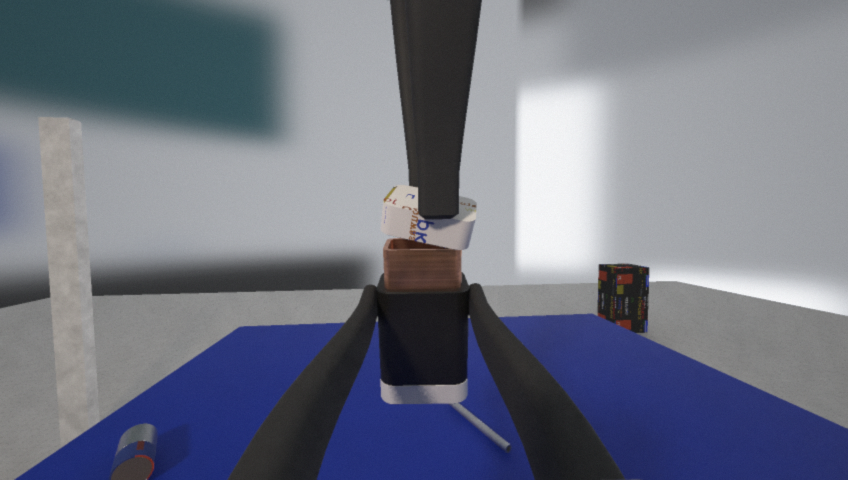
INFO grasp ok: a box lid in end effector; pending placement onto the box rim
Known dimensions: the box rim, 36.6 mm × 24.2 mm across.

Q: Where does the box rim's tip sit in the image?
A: (422, 243)

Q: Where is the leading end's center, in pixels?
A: (427, 229)

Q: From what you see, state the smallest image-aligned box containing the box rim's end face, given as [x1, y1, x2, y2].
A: [381, 237, 462, 250]

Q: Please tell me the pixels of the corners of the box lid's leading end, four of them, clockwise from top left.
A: (393, 209), (470, 225), (468, 252), (377, 233)

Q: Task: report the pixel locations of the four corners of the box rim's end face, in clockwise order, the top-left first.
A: (387, 238), (457, 237), (462, 249), (381, 250)

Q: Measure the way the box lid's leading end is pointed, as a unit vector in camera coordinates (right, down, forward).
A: [-0.15, 0.86, 0.48]

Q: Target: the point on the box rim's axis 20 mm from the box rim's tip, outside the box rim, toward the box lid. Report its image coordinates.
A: (421, 202)

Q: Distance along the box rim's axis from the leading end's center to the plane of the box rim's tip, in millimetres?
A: 7.6 mm

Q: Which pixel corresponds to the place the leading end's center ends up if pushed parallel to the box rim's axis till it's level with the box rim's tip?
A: (427, 244)

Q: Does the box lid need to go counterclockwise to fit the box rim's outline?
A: Yes

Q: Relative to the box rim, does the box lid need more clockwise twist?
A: No.

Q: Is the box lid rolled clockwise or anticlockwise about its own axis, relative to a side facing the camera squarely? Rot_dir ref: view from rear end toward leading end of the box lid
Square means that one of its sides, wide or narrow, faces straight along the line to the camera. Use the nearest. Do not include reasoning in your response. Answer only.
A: clockwise

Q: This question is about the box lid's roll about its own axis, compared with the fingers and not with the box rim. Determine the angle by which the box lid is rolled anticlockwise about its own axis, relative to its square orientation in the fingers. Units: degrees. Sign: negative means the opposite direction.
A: -15.5

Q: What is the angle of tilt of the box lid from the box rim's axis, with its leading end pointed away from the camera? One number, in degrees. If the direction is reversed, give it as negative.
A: 15.6

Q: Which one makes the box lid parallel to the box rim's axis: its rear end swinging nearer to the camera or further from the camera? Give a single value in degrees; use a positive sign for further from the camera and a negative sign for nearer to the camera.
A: 15.6

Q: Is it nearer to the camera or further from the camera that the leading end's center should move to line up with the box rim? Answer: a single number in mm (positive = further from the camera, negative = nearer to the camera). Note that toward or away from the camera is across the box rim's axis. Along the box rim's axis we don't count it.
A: 2.7

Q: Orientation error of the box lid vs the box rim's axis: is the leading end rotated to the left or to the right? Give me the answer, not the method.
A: left

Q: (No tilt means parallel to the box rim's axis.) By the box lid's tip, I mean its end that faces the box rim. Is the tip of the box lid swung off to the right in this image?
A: No.
